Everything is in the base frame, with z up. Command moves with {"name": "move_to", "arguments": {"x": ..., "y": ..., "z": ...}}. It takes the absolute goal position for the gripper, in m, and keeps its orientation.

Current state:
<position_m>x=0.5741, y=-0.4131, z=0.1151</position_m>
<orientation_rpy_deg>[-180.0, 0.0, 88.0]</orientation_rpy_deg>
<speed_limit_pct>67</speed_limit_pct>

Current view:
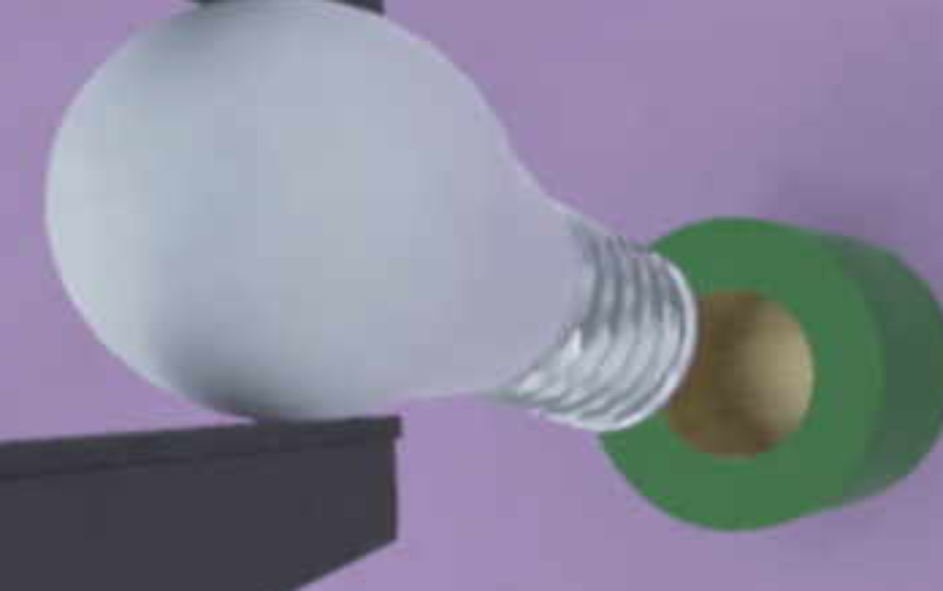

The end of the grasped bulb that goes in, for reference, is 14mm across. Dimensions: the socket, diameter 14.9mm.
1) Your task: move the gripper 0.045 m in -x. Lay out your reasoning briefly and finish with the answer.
Now at x=0.5741, y=-0.4131, z=0.1151
Move by x=-0.0450, y=0.0000, z=0.0000
x: 0.5741 - 0.0450 = 0.5291
y: -0.4131 + 0.0000 = -0.4131
z: 0.1151 + 0.0000 = 0.1151
So: {"name": "move_to", "arguments": {"x": 0.5291, "y": -0.4131, "z": 0.1151}}
